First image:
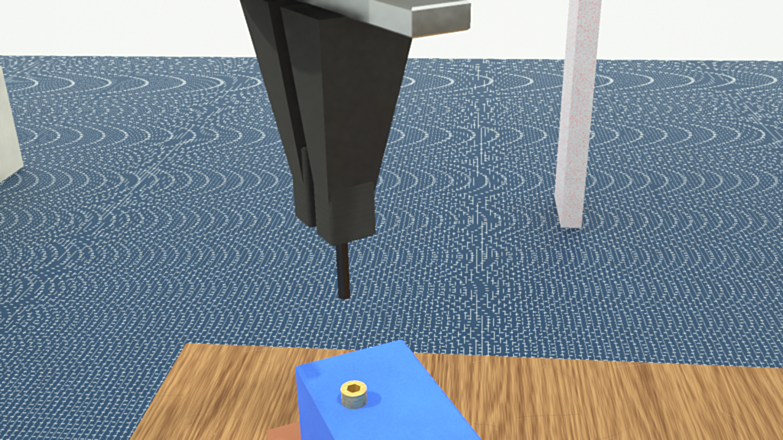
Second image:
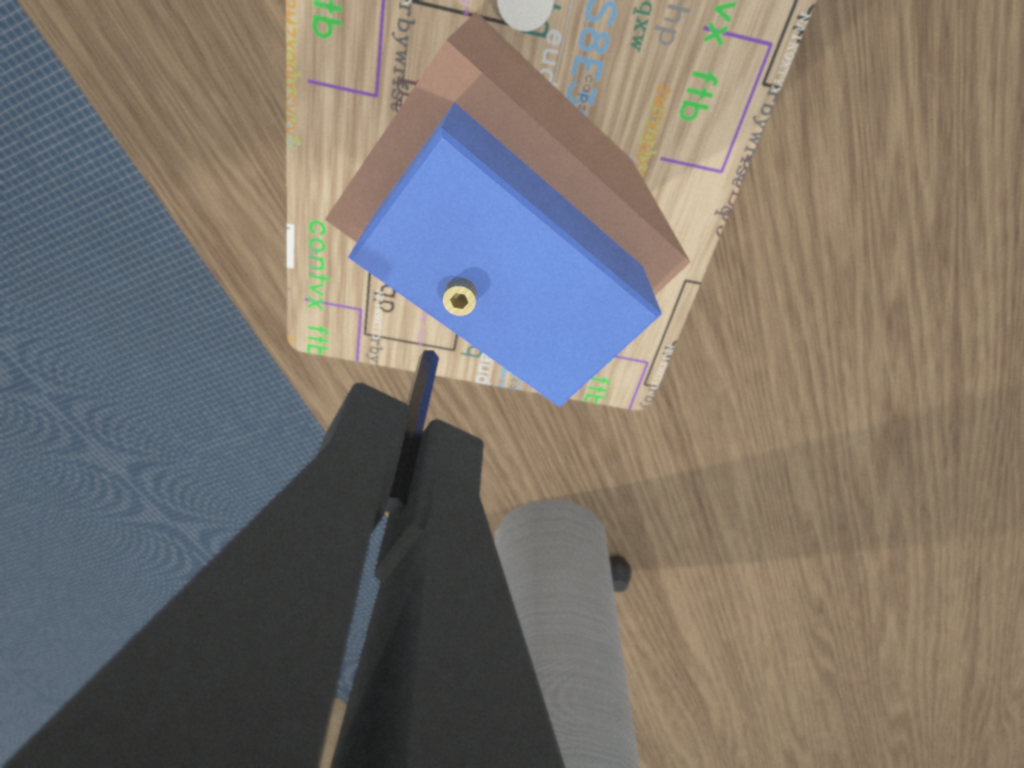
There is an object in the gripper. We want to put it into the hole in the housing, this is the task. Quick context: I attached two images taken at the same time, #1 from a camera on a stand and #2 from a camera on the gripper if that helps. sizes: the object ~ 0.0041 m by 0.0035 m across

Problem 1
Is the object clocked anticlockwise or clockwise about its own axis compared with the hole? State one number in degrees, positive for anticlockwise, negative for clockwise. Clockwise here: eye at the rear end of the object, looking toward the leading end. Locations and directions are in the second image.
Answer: 8
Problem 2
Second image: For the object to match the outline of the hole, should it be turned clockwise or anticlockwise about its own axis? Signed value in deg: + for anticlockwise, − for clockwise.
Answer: -8
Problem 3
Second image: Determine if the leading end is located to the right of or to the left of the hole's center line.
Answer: Left
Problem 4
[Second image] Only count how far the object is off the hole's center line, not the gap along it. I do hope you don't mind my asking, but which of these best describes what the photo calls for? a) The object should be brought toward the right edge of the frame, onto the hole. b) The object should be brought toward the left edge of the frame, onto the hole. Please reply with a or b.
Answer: a
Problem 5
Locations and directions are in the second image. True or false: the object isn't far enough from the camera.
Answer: True
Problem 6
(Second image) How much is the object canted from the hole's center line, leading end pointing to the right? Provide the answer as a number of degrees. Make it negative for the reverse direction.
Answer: 0
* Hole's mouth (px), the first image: [353, 388]
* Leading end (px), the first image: [344, 296]
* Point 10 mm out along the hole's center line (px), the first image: [352, 361]
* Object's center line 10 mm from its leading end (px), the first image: [343, 266]
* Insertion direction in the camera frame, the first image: [0.02, 0.91, 0.42]
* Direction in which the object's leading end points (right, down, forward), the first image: [0.02, 0.91, 0.42]
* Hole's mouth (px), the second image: [459, 301]
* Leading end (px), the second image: [429, 357]
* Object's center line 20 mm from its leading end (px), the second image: [414, 417]
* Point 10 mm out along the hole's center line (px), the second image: [455, 320]
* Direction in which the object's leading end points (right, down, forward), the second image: [0.02, -0.56, 0.83]
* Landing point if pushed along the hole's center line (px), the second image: [445, 291]
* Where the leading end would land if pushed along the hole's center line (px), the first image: [348, 380]
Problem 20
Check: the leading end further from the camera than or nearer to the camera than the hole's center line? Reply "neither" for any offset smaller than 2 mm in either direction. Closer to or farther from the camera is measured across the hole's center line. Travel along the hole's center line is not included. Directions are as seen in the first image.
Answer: Further
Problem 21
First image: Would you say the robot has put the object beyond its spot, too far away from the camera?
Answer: Yes
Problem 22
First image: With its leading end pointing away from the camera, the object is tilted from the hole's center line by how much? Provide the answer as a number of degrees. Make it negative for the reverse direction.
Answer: 0
